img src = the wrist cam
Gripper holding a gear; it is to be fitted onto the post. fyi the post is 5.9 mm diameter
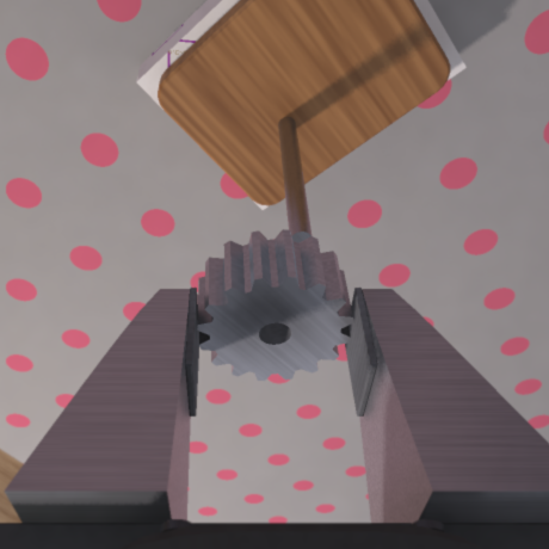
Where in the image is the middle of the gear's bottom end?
(271, 287)

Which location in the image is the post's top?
(301, 240)

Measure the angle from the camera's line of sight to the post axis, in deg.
38.4

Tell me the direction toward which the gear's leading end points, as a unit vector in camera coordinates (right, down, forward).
[-0.02, -0.76, 0.64]

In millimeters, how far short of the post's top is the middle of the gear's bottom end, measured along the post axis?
18.1 mm

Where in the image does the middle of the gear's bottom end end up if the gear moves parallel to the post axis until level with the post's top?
(268, 239)

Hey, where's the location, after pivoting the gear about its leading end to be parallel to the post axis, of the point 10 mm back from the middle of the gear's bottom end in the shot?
(272, 316)

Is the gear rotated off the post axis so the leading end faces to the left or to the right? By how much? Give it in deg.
0.8° left

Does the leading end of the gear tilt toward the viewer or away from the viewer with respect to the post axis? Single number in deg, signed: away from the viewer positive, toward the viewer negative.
-2.1

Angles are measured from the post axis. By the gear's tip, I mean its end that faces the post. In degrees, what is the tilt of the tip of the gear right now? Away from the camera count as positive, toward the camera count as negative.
-2.1°

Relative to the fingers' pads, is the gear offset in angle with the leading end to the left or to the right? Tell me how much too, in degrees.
1.1° left

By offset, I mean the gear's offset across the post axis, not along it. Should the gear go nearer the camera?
No

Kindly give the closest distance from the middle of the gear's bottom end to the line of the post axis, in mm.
8.7
